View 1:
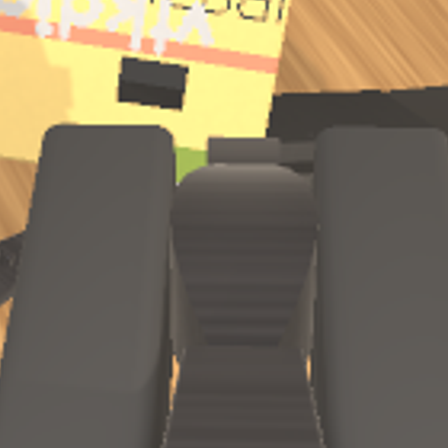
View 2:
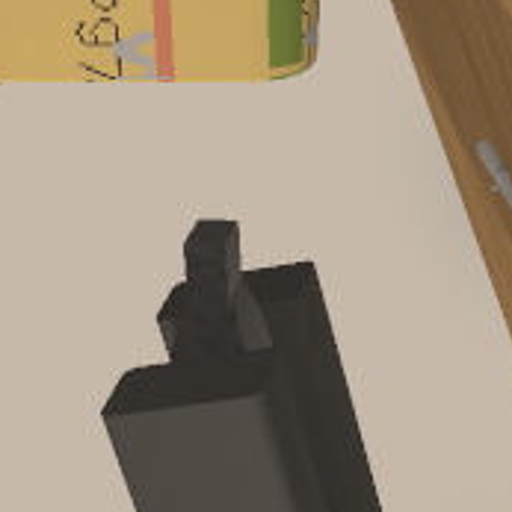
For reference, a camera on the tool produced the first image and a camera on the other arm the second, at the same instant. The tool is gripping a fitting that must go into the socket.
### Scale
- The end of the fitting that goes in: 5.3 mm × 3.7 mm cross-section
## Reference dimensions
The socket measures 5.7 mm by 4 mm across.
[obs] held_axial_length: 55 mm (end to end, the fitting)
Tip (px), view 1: (242, 158)
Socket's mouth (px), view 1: (152, 83)
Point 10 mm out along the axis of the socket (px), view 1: (144, 127)
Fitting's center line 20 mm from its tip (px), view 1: (242, 287)
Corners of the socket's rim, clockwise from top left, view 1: (121, 55), (189, 66), (182, 111), (115, 101)
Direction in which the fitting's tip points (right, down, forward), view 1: [0.02, -0.53, 0.85]
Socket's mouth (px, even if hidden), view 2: (214, 47)
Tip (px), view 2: (211, 230)
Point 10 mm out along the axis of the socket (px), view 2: (219, 156)
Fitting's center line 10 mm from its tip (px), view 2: (218, 333)
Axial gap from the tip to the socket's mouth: 14 mm
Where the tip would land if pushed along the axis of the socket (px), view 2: (204, 74)
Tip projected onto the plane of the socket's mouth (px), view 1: (243, 94)

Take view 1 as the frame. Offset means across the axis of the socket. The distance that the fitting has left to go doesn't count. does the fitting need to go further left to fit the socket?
yes

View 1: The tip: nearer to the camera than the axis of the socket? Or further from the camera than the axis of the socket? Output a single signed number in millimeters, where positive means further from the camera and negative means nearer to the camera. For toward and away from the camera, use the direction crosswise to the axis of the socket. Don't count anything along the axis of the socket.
0

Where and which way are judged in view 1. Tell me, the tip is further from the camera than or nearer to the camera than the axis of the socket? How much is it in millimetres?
0 mm

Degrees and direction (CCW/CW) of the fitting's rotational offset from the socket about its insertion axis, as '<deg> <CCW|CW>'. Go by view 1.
9 CCW

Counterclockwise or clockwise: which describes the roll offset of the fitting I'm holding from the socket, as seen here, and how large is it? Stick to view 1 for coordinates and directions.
Counterclockwise, 9°.

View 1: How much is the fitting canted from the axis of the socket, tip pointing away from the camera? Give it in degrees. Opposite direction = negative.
-1
